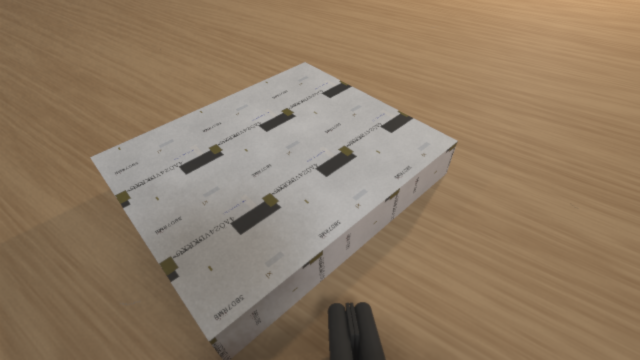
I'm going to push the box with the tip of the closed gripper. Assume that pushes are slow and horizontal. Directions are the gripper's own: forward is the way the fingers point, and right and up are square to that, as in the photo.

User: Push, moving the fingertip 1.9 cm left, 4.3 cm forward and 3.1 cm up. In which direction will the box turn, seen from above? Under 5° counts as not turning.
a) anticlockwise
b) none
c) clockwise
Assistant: b
